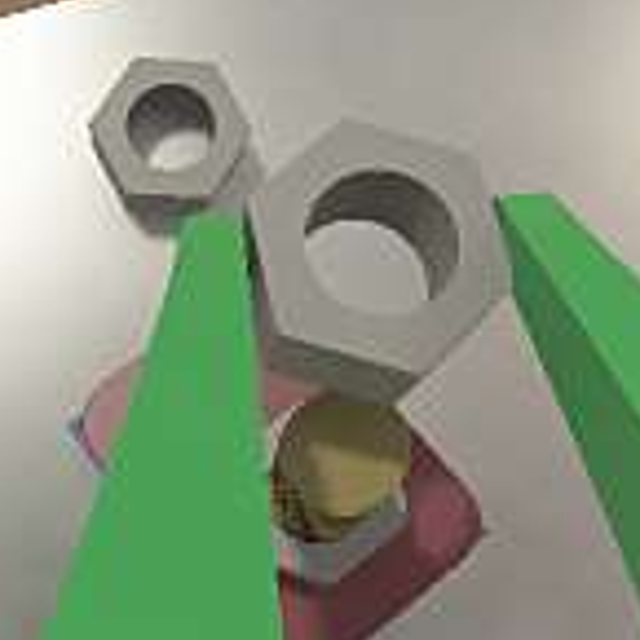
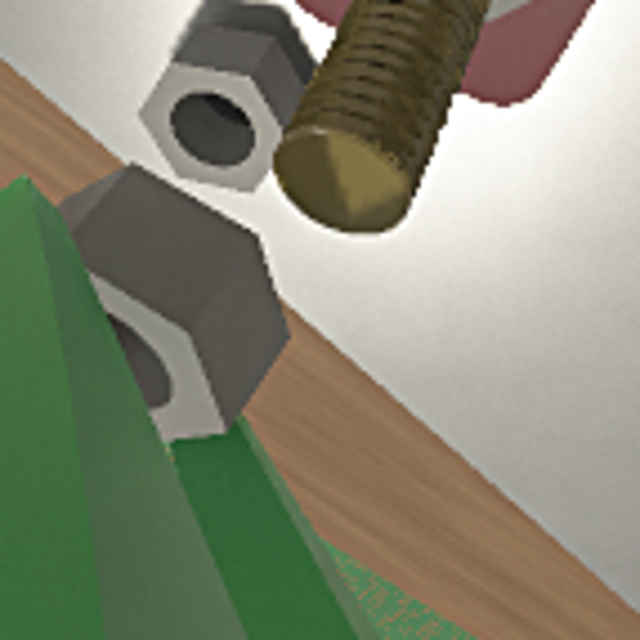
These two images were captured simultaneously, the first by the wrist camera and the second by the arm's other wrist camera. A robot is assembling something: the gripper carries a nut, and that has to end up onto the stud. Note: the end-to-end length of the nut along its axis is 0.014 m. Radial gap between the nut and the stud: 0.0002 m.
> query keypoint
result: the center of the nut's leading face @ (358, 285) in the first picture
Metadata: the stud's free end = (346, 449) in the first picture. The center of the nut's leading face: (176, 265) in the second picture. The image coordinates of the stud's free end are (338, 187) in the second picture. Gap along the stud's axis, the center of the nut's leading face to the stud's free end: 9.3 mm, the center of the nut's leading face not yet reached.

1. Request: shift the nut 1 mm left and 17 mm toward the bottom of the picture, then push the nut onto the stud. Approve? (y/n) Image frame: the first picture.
No. Swing the nut's tail end 5 degrees left and 3 degrees toward the bottom of the picture, pivoting on its leading end. Then make that move, and slide it straight on.
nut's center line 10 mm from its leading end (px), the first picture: (375, 253)
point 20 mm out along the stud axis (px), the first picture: (366, 419)
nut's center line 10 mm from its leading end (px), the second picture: (125, 330)
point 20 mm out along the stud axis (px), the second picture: (261, 340)
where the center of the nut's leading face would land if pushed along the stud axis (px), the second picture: (212, 203)
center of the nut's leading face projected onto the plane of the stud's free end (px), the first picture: (349, 308)
